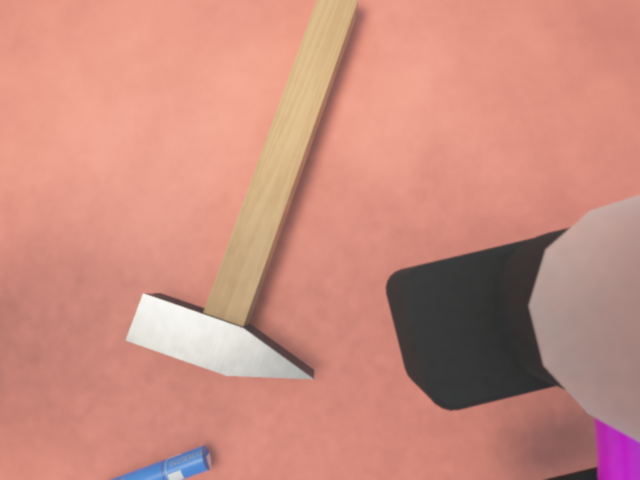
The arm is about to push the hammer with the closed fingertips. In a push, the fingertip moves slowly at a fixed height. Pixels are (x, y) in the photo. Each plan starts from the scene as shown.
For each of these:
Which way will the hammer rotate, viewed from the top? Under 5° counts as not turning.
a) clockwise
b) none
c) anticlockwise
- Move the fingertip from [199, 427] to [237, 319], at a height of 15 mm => c
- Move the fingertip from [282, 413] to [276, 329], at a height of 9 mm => c
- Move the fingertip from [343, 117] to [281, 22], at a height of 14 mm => c
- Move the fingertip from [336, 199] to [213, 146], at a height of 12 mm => c
